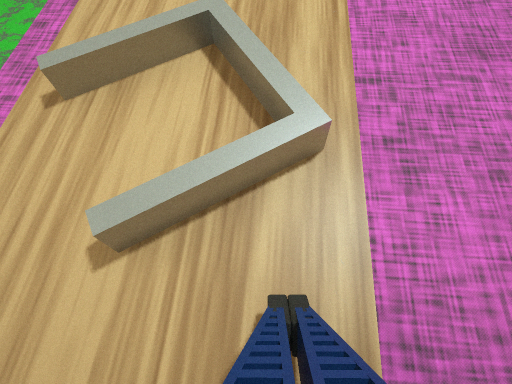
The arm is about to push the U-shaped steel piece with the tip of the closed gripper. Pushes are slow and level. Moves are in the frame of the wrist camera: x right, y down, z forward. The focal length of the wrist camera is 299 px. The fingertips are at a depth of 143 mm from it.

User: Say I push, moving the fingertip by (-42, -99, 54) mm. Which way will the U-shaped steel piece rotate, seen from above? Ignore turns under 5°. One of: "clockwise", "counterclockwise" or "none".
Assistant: none

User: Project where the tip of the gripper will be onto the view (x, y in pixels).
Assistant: (214, 126)

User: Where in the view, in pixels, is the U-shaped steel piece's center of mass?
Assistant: (201, 91)

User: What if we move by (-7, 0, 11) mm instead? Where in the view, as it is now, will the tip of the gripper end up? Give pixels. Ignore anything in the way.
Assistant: (270, 300)

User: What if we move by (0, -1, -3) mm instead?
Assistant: (287, 310)

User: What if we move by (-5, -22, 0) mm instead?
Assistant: (277, 264)
